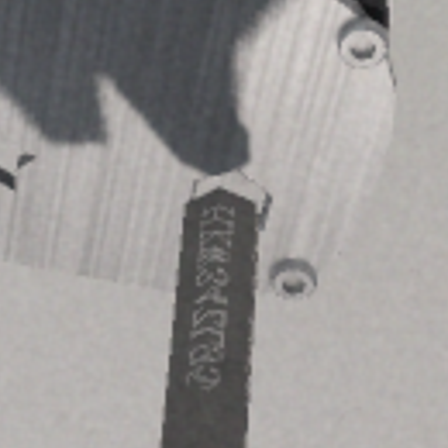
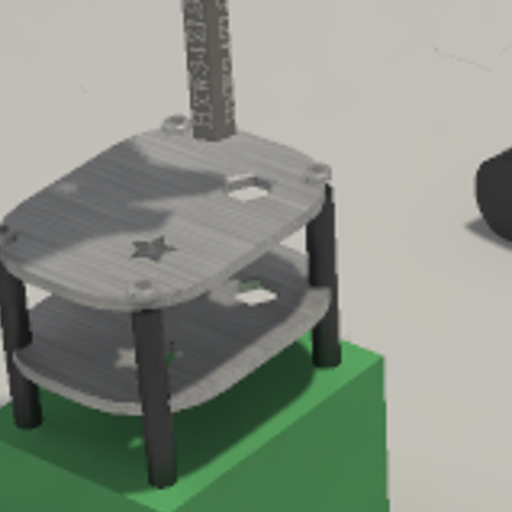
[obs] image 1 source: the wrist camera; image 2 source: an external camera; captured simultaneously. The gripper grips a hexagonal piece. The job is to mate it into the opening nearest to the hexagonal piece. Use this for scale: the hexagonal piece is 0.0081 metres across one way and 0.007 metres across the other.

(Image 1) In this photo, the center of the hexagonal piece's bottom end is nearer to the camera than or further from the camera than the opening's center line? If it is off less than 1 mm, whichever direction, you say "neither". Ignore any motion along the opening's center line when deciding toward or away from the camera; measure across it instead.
nearer

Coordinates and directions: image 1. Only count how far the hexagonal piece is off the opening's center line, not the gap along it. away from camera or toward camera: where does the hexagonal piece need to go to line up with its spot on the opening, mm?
away from camera, 5.6 mm

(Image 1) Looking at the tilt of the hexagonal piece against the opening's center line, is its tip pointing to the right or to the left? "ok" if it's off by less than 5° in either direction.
ok

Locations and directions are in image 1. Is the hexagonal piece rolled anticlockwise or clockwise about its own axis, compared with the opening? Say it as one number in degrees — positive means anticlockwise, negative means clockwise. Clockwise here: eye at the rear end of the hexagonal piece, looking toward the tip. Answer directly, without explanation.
15

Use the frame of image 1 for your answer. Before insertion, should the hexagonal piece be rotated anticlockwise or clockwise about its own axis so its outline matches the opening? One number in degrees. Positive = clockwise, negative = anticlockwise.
15
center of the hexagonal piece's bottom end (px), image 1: (222, 219)
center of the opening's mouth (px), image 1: (229, 205)
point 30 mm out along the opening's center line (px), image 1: (213, 411)
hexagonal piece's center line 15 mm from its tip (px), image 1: (214, 322)
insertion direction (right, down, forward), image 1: [-0.01, -0.75, 0.67]
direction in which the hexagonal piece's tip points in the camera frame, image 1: [-0.01, -0.75, 0.67]
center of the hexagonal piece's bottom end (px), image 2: (214, 130)
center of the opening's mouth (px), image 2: (248, 186)
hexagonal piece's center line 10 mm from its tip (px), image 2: (209, 73)
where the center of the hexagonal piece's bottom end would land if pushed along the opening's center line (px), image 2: (218, 180)
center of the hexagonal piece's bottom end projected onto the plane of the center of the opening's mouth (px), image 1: (226, 161)
